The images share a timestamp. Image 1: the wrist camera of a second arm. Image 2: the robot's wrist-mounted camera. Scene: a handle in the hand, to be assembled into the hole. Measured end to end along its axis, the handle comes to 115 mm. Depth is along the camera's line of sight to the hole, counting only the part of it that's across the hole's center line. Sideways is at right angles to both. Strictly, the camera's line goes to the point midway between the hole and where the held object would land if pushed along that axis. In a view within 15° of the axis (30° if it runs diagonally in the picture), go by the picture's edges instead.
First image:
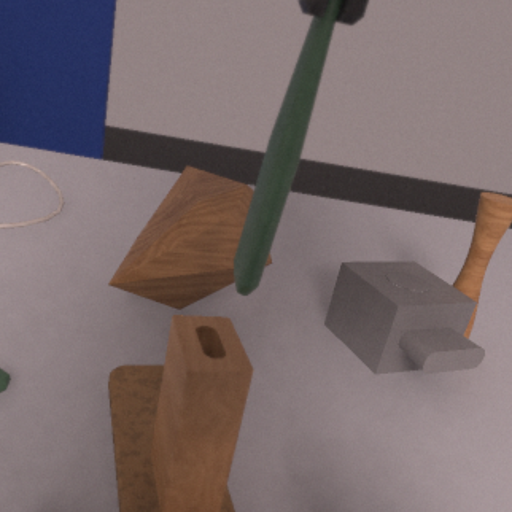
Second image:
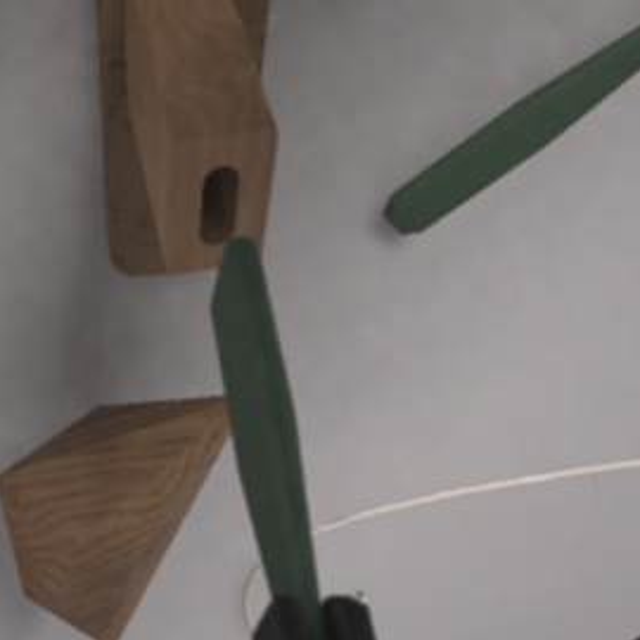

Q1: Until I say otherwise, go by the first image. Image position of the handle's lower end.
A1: [241, 286]

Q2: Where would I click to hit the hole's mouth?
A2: [210, 341]

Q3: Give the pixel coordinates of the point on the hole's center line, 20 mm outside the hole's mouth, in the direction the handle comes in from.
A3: [222, 278]

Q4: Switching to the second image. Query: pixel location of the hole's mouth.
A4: [219, 207]

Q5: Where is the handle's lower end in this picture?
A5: [230, 262]

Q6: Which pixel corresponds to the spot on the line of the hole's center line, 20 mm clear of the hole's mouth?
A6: [242, 287]

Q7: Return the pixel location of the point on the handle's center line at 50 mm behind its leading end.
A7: [280, 518]

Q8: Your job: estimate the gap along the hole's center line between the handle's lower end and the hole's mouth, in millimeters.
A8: 22 mm

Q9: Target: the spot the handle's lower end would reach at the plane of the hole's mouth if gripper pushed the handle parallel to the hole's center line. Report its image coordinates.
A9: [204, 172]

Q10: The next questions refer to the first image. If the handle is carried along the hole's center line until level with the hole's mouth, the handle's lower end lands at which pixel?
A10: [226, 357]

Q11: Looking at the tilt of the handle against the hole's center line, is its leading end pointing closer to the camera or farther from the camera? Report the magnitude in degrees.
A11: farther, 1.5°

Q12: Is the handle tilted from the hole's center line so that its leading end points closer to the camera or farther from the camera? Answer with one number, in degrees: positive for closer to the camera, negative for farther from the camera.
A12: -1.5

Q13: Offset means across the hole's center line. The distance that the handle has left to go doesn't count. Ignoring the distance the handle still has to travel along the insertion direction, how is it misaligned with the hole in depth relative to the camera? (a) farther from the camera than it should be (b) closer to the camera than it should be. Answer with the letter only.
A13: b

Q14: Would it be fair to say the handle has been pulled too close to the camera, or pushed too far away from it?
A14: pulled

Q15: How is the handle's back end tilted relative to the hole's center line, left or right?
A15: right

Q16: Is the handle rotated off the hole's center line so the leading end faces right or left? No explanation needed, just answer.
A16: left

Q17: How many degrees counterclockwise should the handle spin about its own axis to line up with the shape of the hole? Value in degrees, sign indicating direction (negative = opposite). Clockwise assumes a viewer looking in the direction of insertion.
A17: 8.0

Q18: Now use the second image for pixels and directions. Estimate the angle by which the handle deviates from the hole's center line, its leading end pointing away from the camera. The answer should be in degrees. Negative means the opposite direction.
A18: 4.0

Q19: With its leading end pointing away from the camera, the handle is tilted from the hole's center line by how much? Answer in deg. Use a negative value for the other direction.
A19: 4.0
